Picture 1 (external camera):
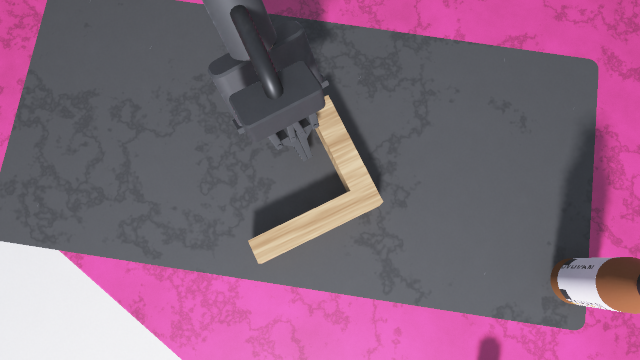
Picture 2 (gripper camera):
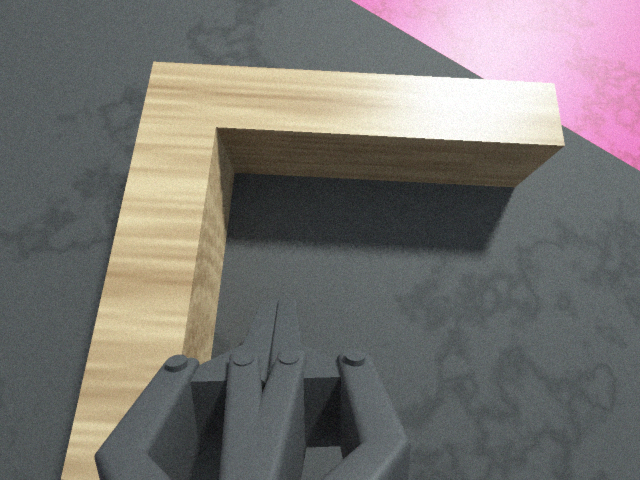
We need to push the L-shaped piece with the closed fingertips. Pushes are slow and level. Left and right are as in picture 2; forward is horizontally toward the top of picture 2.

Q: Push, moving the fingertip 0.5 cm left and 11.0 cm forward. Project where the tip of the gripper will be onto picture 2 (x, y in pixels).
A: [276, 54]

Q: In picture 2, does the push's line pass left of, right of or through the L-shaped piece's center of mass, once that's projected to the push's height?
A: Through it

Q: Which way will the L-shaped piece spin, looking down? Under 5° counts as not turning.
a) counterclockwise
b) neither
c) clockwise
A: b
